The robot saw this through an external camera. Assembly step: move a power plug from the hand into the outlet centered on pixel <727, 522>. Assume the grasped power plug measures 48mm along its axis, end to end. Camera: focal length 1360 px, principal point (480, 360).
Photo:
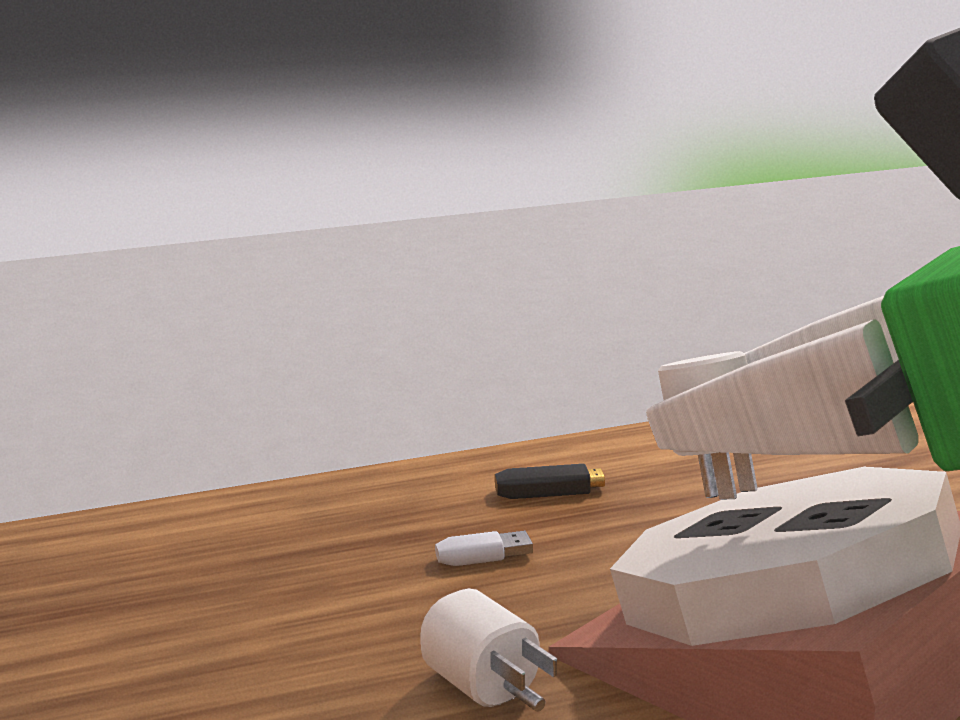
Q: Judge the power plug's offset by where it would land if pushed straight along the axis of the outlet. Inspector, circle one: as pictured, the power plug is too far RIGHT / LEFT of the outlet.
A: Right

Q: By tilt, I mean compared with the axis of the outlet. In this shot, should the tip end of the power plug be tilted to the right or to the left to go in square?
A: It should be tilted to the right.

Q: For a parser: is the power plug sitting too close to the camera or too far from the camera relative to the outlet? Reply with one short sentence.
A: It is too close to the camera.

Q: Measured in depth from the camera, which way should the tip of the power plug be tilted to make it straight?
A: Away from the camera

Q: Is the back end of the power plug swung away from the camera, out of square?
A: Yes

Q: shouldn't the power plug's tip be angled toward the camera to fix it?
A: no
